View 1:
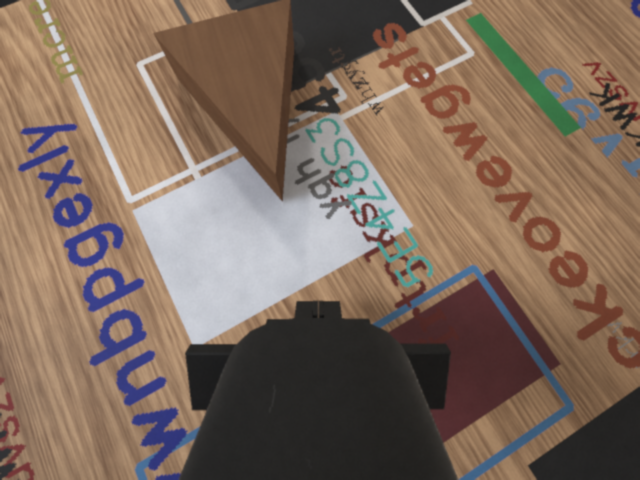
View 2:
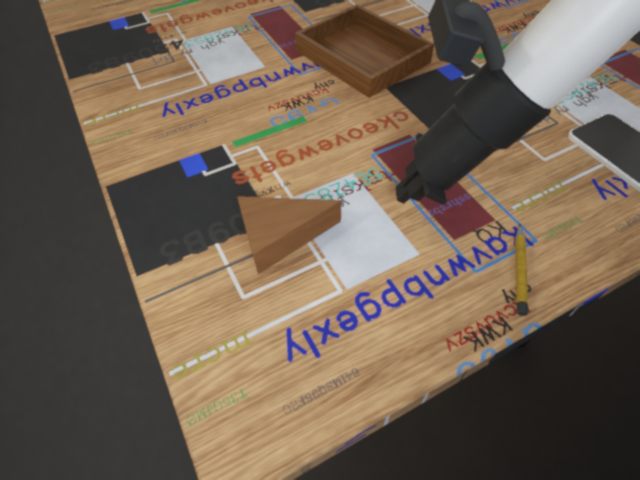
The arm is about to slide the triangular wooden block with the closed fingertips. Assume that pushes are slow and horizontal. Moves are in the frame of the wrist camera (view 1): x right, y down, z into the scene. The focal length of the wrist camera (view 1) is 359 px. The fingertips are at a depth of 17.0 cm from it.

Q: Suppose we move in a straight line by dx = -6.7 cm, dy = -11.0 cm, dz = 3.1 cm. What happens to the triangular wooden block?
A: It slides along with almost no turn.

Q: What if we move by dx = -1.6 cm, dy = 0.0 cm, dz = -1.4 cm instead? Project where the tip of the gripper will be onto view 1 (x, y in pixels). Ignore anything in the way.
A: (282, 315)

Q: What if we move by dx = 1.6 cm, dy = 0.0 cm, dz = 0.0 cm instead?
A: (351, 309)

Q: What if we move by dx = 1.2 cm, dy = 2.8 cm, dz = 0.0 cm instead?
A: (344, 368)

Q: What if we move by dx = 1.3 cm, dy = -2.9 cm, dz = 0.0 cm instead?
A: (345, 248)

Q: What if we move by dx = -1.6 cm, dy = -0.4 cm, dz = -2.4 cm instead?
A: (279, 310)
